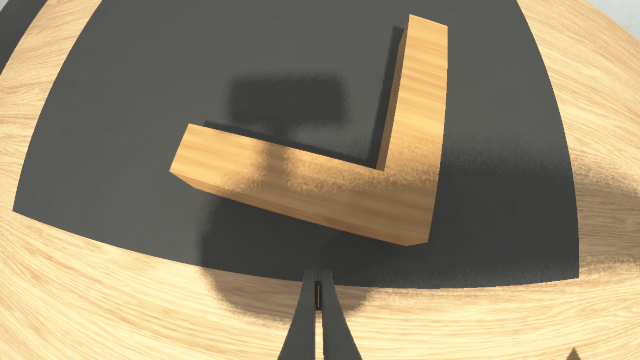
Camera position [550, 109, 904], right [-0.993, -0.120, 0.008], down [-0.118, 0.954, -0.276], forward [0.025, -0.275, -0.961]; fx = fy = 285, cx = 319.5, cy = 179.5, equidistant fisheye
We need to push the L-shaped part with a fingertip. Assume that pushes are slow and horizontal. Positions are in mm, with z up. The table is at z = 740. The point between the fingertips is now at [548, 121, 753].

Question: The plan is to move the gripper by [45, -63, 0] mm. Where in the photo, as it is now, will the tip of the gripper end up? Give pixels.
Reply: [253, 158]

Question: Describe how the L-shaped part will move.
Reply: It slides, and turns clockwise by about 20° (seen from above).
